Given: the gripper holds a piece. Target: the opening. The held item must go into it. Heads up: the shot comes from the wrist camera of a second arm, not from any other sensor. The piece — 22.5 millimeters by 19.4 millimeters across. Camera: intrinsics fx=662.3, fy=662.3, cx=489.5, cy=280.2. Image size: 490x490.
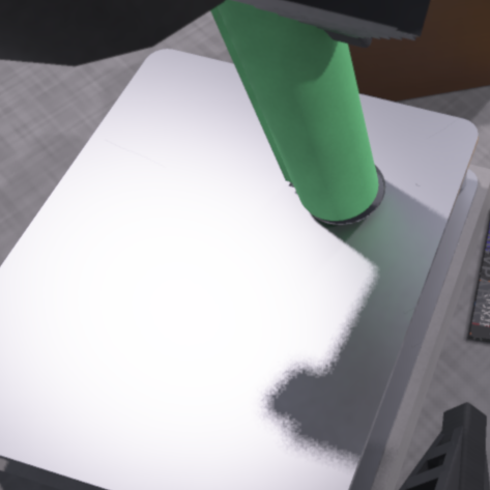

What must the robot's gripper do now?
Shift the piece 1.1 mm to the right and 1.3 mm away from the viewer. Then guide it straight in.
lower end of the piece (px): [338, 188]
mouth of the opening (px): [343, 188]
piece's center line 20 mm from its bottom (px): [322, 136]
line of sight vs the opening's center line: 36°
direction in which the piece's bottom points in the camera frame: [-0.02, 0.45, 0.90]
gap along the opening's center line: 2.4 mm
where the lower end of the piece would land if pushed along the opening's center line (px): [340, 194]
